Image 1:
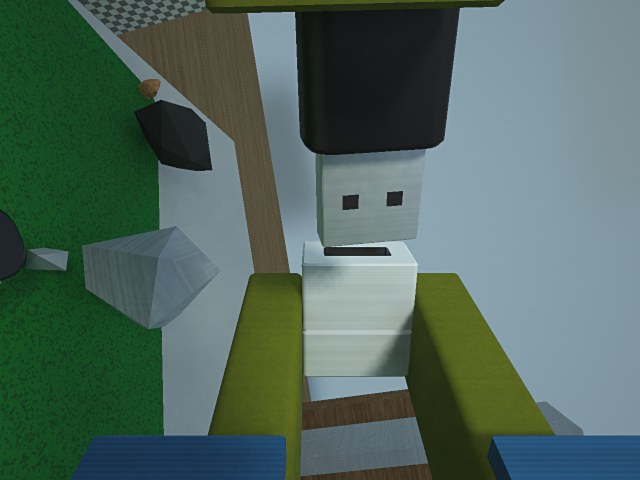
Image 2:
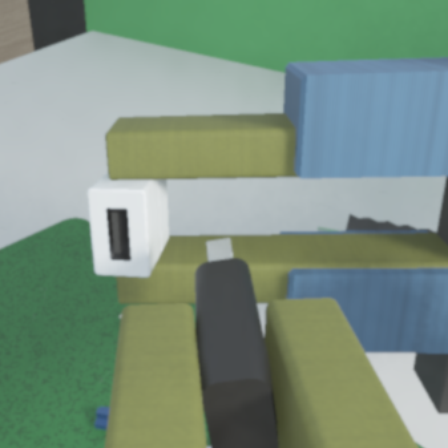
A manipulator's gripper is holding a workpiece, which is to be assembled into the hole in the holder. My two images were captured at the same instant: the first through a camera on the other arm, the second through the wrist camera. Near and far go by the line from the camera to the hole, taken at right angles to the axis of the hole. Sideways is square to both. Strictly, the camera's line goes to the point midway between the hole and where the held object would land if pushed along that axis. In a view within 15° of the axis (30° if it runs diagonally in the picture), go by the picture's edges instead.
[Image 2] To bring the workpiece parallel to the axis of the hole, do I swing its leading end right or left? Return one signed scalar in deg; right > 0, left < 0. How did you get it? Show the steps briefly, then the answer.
Leading end at x=222, y=266
30 mm back along its center line: x=233, y=356
If it were straight, that would be at x=202, y=351
The difference has a component of 29.8 px right
At about 6.72 px/mm, that's 29.8 / 6.72 = 4.4 mm
Its rear end leans asin(4.4 / 30) = 8° that way, so its leading end points left
Answer: 8
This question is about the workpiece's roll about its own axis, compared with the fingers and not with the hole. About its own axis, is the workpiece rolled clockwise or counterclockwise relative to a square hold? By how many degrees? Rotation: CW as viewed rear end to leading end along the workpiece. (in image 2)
8° counterclockwise
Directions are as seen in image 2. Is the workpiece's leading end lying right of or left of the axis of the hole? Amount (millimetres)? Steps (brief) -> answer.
Leading end at x=222, y=266, hole at x=118, y=234
Gap along the axis ≈ 10.7 mm
Pushed straight in, it lands at x=227, y=245
Its miss has a component of 103.0 px right
Scale that way ≈ 4.62 px/mm
Offset = 103.0 / 4.62 = 22.3 mm
Answer: 22.3 mm right
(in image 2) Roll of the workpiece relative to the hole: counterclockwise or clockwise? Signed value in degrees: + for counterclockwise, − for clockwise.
8
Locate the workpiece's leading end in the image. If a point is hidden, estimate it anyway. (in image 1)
x=366, y=236
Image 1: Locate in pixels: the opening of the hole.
x=356, y=251
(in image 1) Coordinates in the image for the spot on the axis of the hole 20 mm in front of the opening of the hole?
x=360, y=142
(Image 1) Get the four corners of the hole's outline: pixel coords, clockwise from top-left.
x=323, y=247, x=387, y=247, x=392, y=256, x=323, y=256
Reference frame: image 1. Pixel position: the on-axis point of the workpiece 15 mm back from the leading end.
x=370, y=114
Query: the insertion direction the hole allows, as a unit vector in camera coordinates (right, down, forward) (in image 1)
[0.00, 0.94, 0.33]
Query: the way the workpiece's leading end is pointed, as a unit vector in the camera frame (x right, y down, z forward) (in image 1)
[0.02, 0.88, 0.47]
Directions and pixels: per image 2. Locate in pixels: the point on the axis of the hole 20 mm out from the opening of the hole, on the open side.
x=90, y=274
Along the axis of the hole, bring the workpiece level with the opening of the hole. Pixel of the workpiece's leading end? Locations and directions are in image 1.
x=362, y=311
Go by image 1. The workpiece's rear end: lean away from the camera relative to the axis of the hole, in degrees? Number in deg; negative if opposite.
-9
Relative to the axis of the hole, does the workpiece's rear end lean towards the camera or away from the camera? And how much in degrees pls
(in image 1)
9° towards
